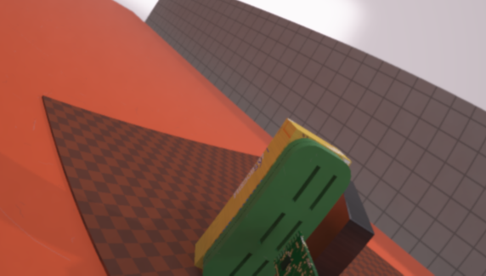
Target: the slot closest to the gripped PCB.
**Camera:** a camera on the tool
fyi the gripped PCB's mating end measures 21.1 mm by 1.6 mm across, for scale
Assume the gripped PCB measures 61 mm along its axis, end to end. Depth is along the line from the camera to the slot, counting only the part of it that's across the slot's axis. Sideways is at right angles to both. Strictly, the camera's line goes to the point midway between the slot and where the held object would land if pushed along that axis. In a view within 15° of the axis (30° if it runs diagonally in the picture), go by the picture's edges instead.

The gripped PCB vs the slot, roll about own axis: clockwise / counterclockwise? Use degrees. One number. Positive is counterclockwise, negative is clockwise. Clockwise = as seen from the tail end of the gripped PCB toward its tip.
0
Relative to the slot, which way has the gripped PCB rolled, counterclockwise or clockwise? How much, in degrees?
0 degrees
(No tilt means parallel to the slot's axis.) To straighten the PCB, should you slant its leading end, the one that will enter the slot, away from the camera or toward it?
toward
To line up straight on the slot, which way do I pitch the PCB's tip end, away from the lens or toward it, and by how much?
Toward the lens, 5°
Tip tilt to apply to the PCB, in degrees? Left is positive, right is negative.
+2°
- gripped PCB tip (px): [287, 246]
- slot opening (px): [288, 236]
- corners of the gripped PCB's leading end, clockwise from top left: [298, 230], [300, 231], [276, 261], [273, 260]
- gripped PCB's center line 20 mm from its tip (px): [293, 269]
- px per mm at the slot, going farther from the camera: 1.4
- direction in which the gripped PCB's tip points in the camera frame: [0.01, -0.02, 1.00]
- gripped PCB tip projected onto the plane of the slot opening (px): [284, 237]
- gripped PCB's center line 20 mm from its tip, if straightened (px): [296, 271]
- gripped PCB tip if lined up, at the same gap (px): [291, 245]
